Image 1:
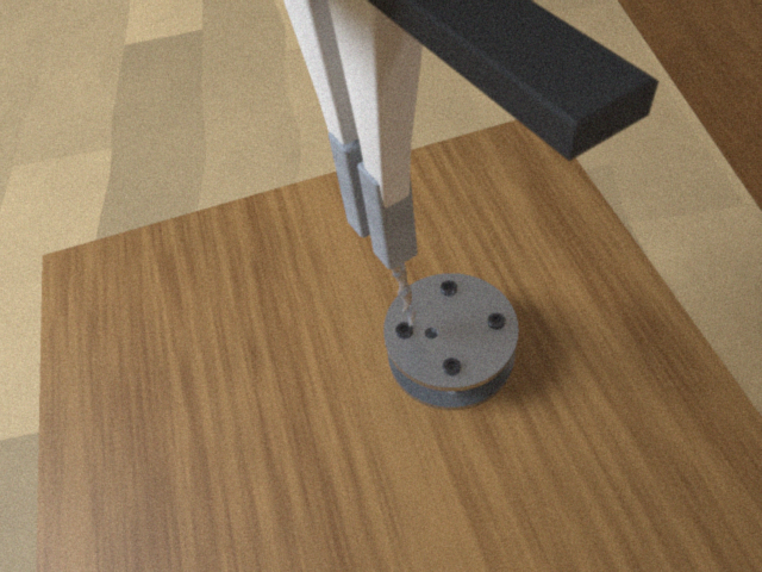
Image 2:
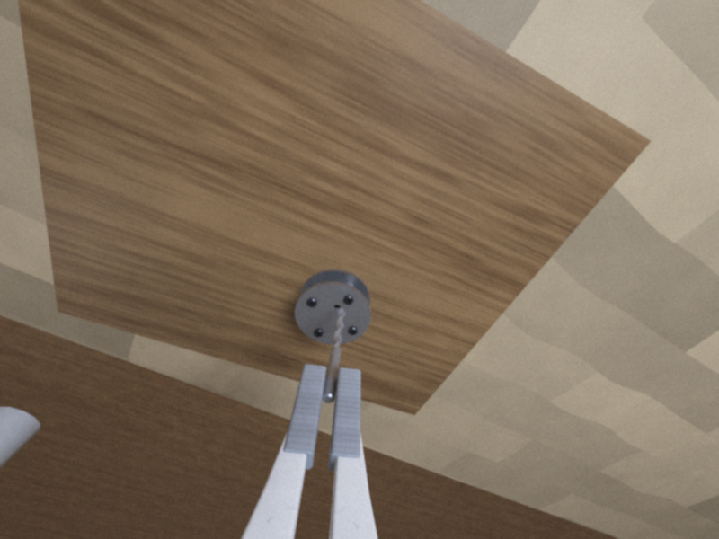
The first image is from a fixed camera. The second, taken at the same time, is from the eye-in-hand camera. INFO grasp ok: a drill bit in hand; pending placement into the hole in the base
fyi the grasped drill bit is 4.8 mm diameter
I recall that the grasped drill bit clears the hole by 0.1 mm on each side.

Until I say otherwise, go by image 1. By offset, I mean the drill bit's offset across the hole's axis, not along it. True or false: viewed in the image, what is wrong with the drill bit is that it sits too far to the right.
False
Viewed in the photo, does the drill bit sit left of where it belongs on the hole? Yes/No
Yes
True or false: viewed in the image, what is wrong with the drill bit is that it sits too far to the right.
False
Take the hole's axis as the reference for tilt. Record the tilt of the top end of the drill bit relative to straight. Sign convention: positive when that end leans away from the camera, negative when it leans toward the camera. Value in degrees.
-4°
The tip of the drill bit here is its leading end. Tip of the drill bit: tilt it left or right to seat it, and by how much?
Left by 4°
